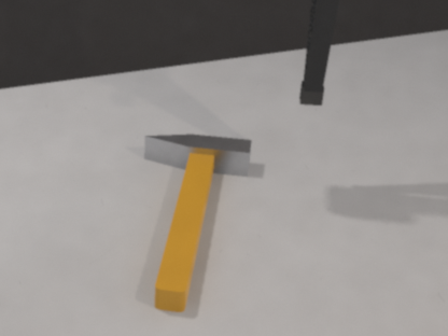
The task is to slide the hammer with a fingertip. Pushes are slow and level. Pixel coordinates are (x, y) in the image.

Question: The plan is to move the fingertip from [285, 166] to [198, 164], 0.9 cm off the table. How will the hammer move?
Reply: It slides along with almost no turn.
